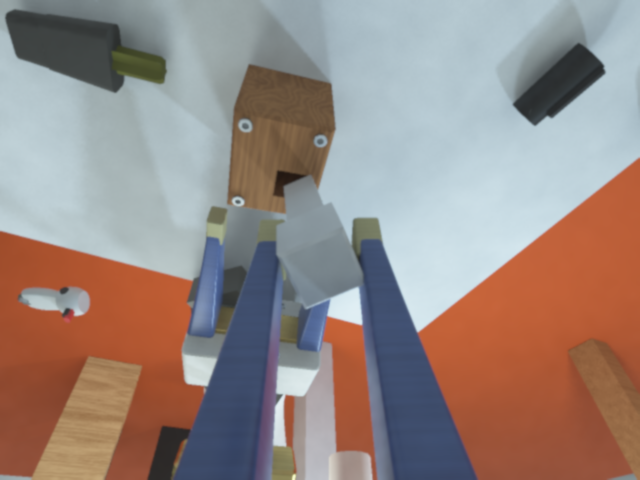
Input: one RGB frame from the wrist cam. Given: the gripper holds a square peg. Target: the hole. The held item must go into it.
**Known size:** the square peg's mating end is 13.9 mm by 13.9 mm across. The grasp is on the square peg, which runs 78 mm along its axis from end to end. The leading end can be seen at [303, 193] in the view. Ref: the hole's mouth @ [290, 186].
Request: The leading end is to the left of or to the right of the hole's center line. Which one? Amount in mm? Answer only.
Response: 6 mm right
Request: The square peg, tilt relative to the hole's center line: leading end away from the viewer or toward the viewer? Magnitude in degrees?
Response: 22° away
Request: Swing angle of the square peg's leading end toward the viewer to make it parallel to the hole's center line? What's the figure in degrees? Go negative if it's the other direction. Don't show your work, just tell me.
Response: +22
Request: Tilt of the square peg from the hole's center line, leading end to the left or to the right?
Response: left
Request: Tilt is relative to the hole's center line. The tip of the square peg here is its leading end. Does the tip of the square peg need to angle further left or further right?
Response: Further right
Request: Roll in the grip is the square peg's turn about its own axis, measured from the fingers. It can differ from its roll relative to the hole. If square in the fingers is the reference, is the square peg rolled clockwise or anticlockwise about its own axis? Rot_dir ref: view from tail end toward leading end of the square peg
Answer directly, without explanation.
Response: anticlockwise
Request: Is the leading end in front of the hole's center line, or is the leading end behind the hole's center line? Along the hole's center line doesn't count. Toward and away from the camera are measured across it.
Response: behind
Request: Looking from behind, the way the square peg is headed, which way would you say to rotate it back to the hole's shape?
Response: Clockwise.
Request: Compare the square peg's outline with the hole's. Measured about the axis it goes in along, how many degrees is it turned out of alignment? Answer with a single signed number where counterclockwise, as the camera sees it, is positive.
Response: +34 degrees
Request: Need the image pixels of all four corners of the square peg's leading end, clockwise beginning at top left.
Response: [283, 186], [311, 174], [322, 200], [295, 212]
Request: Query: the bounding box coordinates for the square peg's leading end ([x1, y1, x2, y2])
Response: [283, 174, 322, 212]
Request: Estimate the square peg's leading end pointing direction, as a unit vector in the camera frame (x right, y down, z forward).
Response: [-0.12, -0.39, 0.91]
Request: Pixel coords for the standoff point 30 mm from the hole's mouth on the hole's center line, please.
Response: [287, 229]
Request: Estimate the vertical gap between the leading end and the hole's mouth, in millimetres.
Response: 4
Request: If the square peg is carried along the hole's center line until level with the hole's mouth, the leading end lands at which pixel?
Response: [303, 188]
